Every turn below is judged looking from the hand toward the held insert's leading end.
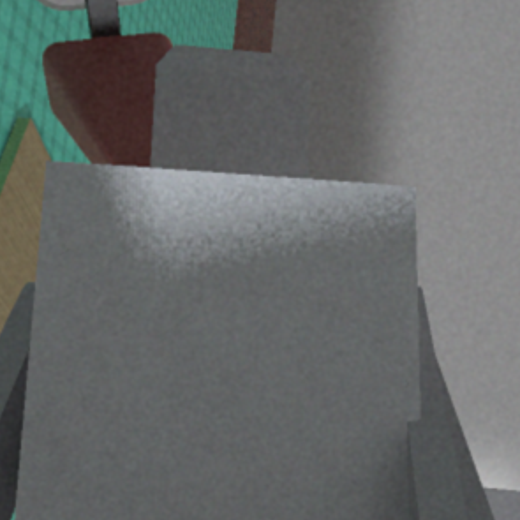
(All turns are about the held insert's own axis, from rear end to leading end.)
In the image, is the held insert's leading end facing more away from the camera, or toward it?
Away
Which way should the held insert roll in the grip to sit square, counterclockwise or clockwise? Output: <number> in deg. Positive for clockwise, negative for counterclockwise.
-9
